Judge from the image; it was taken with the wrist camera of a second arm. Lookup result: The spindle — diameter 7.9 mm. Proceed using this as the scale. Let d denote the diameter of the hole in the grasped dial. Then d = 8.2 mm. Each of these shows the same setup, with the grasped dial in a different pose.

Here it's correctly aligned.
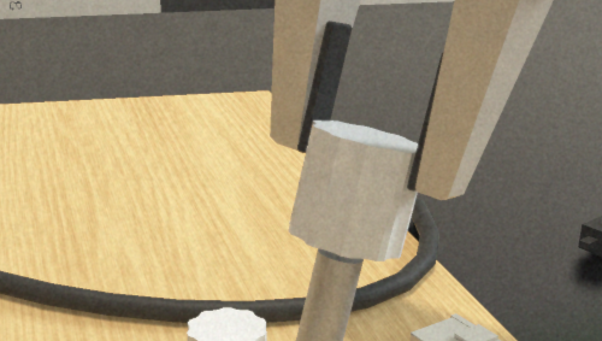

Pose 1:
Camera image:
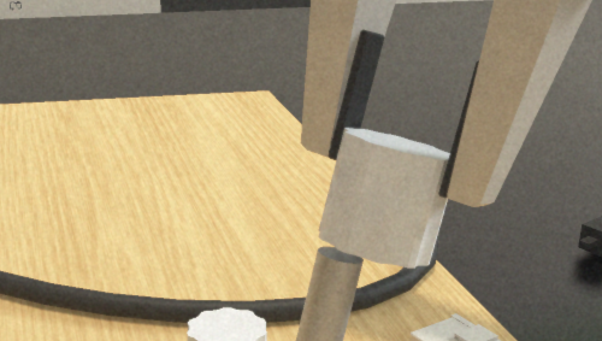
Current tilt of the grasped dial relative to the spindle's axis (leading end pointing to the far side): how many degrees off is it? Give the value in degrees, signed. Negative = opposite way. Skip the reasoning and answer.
-2
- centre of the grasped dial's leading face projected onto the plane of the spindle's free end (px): (369, 260)
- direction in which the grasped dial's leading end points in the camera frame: [-0.24, 0.95, 0.21]
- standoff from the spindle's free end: 2.4 mm

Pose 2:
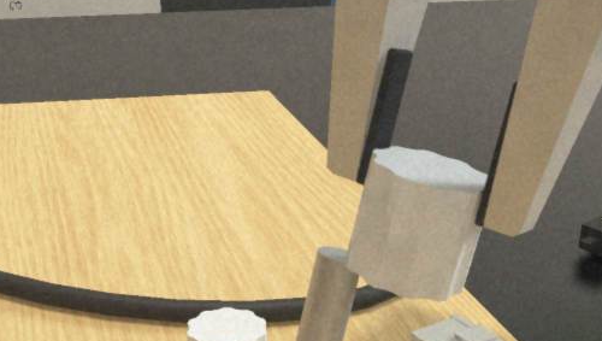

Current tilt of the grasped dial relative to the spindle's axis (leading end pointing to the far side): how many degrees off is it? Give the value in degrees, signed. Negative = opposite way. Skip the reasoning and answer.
+6
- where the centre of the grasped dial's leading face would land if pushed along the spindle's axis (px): (401, 279)
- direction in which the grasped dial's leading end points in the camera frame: [-0.22, 0.91, 0.34]
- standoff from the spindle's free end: 1.2 mm

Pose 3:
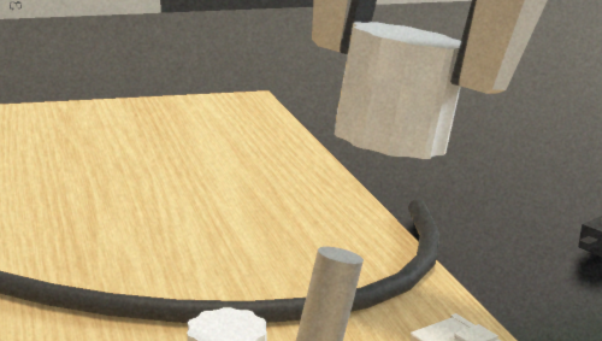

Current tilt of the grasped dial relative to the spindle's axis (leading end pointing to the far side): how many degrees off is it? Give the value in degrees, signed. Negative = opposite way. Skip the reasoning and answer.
+6
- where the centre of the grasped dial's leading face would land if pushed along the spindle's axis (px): (362, 248)
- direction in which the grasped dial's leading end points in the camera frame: [-0.17, 0.93, 0.33]
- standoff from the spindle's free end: 19.6 mm
